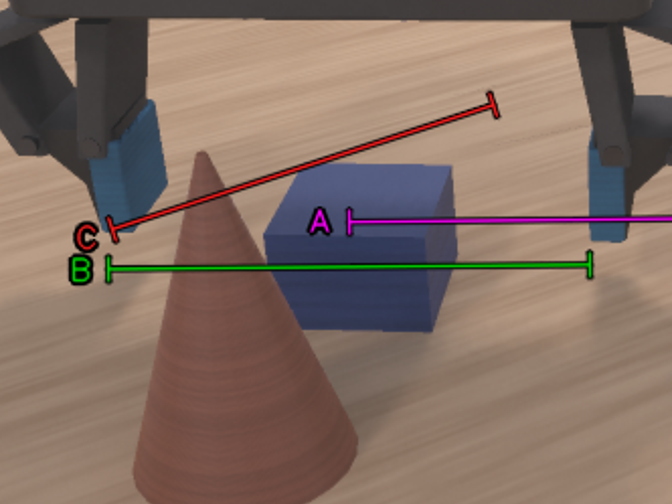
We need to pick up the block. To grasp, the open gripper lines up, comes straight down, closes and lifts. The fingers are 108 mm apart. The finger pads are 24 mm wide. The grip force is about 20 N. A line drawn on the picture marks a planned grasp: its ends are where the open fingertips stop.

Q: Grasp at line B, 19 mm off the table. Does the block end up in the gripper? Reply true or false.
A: true
